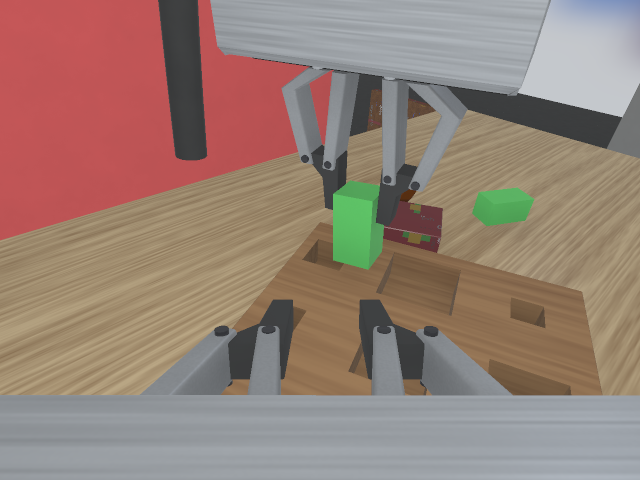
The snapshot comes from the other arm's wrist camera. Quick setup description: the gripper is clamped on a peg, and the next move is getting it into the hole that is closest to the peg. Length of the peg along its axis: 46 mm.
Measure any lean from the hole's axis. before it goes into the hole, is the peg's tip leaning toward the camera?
yes
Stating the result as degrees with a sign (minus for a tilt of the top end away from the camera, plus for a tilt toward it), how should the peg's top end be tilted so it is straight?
+6°
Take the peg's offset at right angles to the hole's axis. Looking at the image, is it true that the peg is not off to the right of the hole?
No
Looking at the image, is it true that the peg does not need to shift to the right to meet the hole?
Yes
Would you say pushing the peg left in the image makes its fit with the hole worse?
No
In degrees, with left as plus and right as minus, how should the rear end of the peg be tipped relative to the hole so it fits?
-3°
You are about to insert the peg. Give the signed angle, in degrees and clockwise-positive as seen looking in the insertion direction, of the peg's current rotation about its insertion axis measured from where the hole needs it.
+4°
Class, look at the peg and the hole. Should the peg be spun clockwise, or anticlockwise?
anticlockwise
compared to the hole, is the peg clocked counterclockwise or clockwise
clockwise
